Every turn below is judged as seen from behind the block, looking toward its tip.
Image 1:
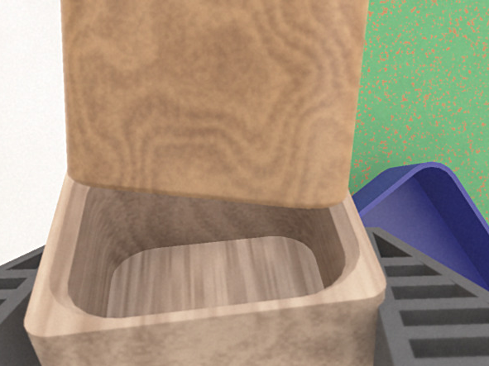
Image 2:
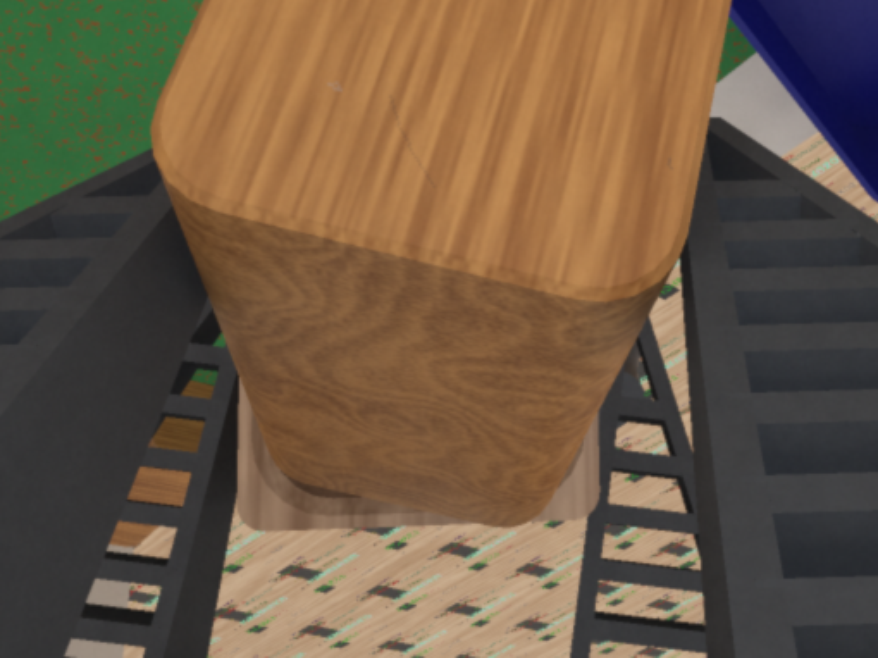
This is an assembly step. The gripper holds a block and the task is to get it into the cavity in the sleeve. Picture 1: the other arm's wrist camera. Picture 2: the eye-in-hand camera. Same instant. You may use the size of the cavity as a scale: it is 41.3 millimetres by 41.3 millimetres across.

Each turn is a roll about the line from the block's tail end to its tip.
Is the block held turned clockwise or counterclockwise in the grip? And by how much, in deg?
12.3 degrees clockwise

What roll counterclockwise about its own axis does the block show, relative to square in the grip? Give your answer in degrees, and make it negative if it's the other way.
-12.3
